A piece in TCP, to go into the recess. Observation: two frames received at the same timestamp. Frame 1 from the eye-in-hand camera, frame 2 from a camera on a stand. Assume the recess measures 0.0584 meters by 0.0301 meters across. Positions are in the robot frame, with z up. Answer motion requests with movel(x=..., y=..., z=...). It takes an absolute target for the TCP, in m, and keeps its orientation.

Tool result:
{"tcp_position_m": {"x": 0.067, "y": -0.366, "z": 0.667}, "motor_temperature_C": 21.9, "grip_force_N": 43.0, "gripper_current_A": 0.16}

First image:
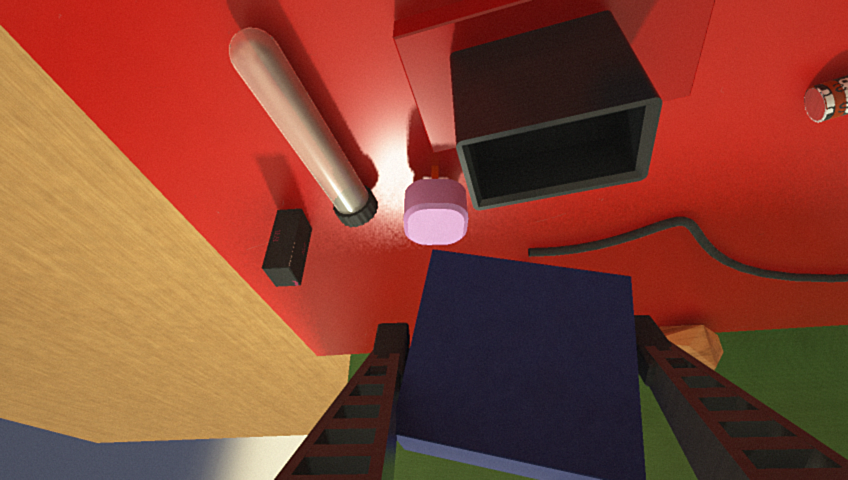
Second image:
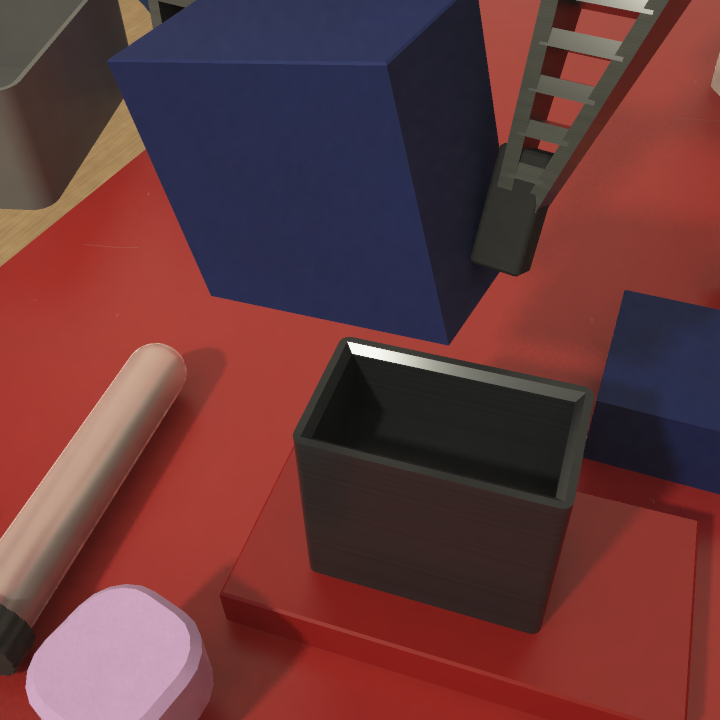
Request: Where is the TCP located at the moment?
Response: {"x": 0.067, "y": -0.366, "z": 0.667}
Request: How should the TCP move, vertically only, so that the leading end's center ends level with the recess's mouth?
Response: movel(x=0.067, y=-0.366, z=0.623)
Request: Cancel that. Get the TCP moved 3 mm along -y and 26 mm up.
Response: movel(x=0.067, y=-0.369, z=0.693)
